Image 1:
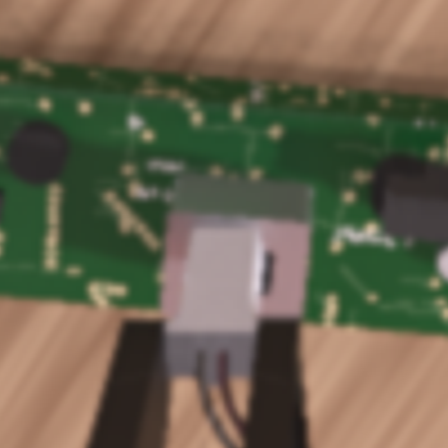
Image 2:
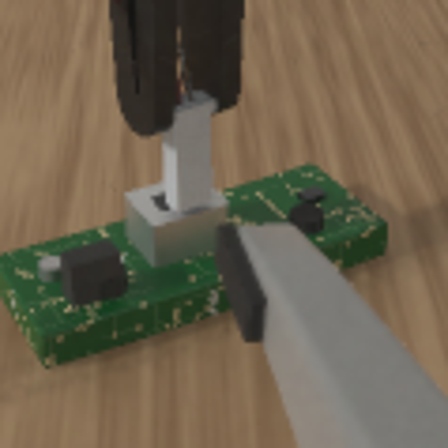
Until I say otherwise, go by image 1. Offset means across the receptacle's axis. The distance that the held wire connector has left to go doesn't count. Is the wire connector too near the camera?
Yes

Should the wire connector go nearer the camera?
No

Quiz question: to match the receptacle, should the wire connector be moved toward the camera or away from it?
Away from it

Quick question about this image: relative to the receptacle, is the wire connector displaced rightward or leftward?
It's displaced leftward.

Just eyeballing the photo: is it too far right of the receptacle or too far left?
It's too far left.

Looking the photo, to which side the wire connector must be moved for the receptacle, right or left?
Right
